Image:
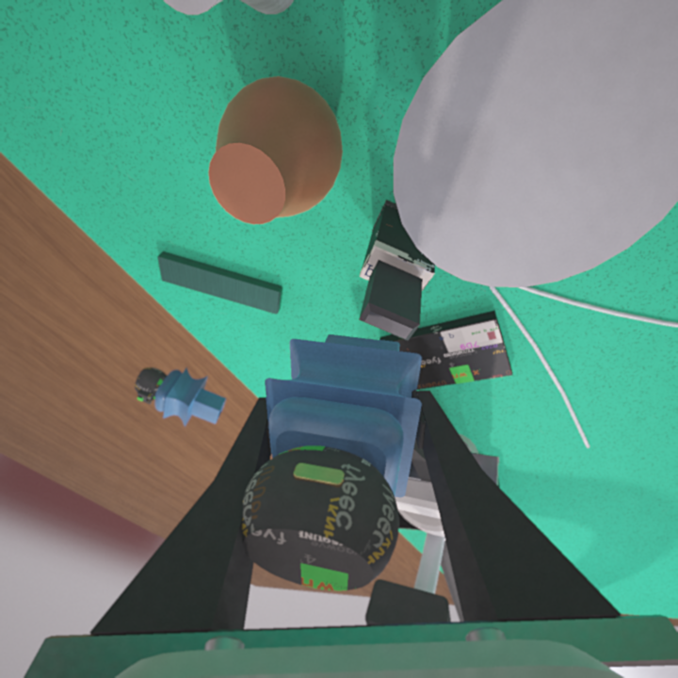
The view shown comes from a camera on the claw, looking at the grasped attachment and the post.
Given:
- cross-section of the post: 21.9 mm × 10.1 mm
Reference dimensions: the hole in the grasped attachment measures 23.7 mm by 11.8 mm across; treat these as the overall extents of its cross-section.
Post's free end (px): (388, 325)
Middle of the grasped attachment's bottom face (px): (362, 354)
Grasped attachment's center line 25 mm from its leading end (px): (351, 395)
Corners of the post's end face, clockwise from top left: (370, 311), (412, 329), (405, 338), (364, 321)
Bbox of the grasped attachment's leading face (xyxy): [327, 333, 400, 376]
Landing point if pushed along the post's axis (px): (366, 333)
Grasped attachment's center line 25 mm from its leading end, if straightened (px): (350, 408)
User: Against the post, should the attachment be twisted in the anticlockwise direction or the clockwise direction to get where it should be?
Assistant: clockwise
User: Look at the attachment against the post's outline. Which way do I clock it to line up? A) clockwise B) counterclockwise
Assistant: A
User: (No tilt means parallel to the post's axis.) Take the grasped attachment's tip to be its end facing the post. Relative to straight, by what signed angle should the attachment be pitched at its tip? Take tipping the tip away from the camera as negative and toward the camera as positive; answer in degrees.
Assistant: +14°
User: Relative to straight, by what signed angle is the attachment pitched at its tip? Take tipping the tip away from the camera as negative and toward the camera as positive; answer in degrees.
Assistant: -14°
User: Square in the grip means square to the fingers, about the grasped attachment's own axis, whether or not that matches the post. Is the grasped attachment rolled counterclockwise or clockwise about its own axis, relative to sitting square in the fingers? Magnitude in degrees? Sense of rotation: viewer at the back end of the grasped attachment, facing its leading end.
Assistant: Clockwise, 4 degrees
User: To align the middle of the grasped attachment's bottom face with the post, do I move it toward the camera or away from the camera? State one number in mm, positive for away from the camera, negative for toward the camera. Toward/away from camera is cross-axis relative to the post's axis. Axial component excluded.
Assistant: -6.4
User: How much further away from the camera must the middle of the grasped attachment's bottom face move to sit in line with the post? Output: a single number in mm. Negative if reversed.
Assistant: -6.4
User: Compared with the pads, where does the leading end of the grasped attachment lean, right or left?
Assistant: Right
